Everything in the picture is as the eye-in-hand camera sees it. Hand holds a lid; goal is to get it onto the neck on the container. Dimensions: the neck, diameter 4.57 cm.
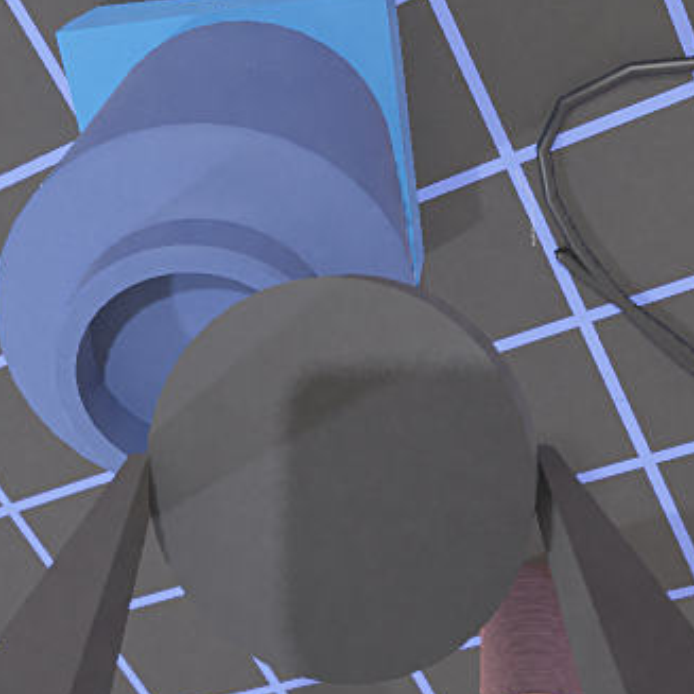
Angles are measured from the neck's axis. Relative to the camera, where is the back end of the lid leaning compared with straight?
Toward the camera

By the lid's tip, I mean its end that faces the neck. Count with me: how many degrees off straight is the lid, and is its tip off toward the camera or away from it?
23 degrees, away from the camera.

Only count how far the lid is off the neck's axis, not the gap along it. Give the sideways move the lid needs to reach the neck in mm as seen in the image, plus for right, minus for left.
-24.0 mm

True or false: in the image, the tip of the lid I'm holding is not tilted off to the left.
True

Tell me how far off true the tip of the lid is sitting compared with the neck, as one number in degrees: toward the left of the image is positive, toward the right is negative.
-17°

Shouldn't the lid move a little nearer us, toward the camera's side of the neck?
No

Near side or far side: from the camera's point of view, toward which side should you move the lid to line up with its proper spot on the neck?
Far side
